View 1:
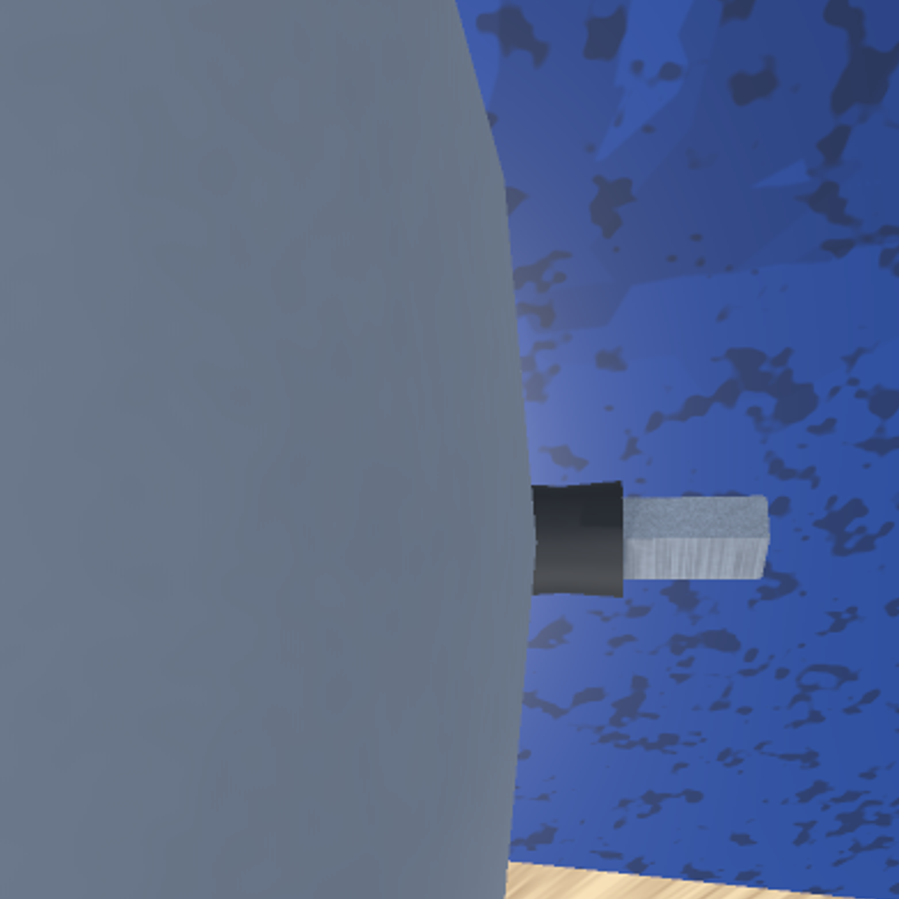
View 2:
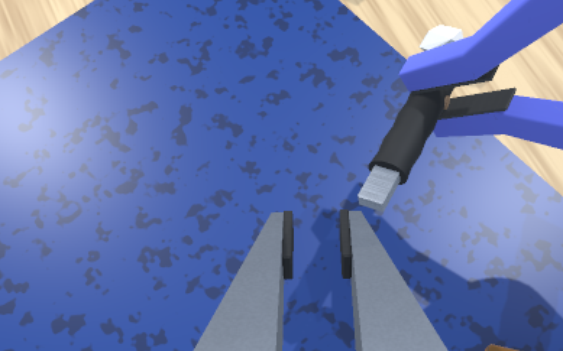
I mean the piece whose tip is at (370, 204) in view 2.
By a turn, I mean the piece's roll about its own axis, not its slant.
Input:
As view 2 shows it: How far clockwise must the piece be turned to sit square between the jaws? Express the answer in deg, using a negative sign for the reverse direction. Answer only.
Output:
-28.3
